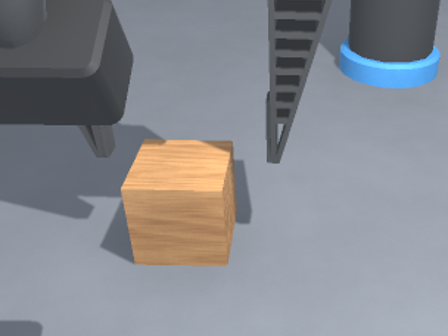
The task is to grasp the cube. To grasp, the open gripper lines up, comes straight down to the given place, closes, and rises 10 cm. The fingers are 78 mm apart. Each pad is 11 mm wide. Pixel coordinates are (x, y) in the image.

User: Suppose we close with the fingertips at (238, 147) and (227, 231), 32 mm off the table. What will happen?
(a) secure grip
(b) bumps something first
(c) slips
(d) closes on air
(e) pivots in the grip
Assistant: a
